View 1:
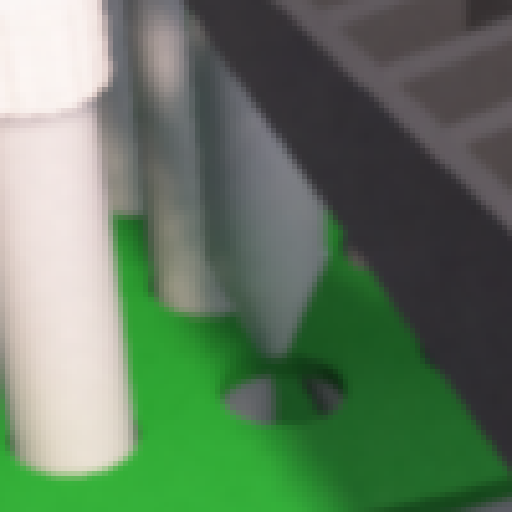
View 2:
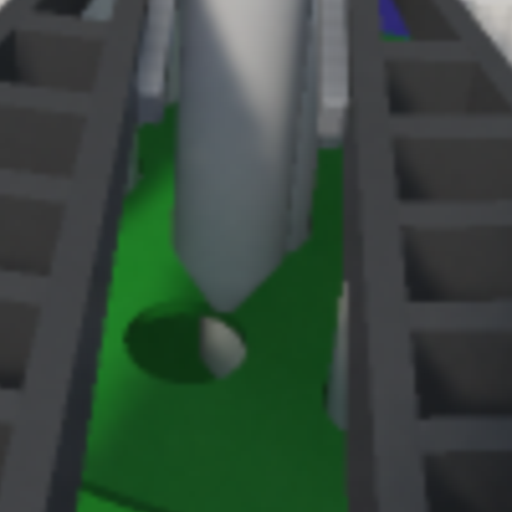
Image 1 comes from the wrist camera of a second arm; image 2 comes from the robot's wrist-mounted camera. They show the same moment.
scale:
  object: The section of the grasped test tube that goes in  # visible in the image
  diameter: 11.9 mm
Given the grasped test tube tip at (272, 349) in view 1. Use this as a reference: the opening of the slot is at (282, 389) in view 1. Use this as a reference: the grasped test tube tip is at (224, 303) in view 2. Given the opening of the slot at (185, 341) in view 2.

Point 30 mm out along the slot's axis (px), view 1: (264, 106)
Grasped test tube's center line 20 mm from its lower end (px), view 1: (260, 167)
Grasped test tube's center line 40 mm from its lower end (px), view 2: (244, 39)
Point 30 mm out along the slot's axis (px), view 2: (195, 152)
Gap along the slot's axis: 0.2 mm
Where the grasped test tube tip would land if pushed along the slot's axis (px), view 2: (224, 304)
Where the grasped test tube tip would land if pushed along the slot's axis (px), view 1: (272, 350)

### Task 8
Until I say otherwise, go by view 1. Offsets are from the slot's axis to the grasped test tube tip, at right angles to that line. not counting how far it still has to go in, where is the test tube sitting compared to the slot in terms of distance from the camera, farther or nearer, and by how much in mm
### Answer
farther, 7.1 mm

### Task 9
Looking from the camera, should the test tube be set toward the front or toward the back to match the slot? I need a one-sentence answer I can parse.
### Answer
It should be set toward the front.

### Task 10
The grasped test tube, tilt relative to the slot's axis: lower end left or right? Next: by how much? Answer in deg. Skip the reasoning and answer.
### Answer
0.0 deg
